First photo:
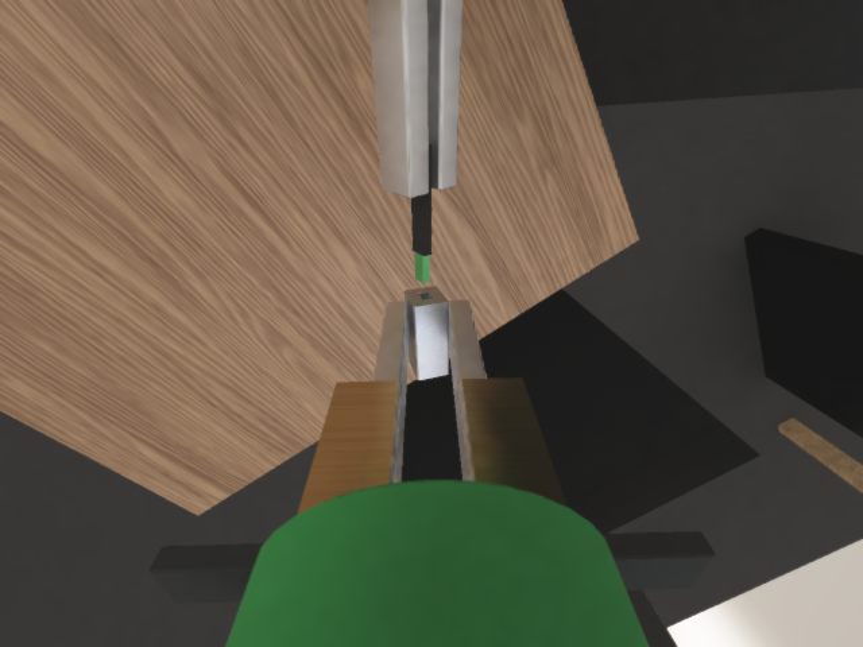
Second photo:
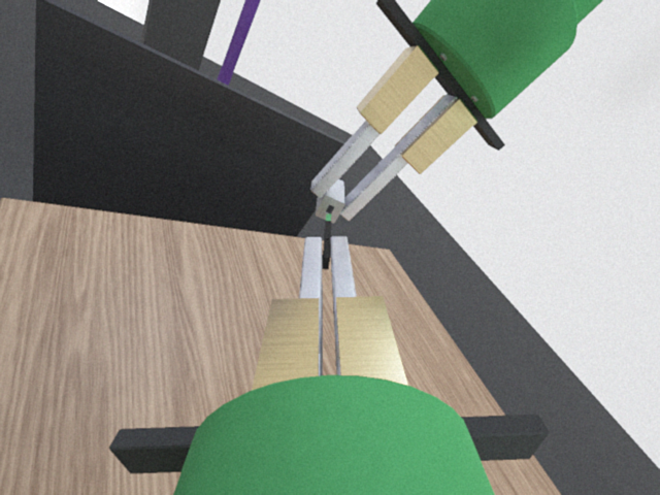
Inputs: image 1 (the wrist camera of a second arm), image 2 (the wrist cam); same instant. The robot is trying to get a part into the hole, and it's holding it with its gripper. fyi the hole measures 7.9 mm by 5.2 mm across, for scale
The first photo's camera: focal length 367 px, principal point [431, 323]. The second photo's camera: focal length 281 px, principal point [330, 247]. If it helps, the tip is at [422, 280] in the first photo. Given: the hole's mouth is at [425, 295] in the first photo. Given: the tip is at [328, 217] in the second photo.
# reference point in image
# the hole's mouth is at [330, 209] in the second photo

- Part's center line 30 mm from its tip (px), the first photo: [421, 222]
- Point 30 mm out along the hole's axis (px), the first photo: [422, 238]
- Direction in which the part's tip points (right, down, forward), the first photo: [0.00, 0.86, 0.52]
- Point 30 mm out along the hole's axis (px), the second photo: [329, 228]
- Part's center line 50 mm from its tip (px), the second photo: [326, 251]
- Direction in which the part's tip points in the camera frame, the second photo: [0.02, -0.55, 0.83]
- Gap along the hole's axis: 7.4 mm
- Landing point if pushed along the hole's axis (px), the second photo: [328, 213]
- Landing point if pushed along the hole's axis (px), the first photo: [422, 293]
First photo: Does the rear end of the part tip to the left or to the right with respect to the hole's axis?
Right
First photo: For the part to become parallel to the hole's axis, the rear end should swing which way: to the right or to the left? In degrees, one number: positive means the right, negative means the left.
-2
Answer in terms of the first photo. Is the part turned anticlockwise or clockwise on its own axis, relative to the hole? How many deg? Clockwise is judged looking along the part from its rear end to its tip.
Can't tell exactly from this view: somewhere between 6° anticlockwise and 38° anticlockwise. A closer look or another angle would help.
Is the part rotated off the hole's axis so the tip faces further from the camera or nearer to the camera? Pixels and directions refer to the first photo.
Further
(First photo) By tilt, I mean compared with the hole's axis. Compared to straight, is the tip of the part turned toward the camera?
No
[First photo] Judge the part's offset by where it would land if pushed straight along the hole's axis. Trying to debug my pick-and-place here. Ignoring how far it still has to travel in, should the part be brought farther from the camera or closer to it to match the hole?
Closer
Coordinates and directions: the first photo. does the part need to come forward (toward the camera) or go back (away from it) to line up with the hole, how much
forward, 3.3 mm
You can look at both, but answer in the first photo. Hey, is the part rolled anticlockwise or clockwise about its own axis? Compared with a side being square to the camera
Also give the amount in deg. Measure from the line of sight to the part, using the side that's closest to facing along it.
Hard to tell from this view: somewhere between 14° anticlockwise and 61° anticlockwise. A closer look or another angle would help.
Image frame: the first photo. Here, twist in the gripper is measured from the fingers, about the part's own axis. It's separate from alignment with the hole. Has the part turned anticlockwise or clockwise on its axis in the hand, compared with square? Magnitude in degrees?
Hard to tell from this view: probably between 26° clockwise and 6° anticlockwise. I'd look again from closer, or from another side.
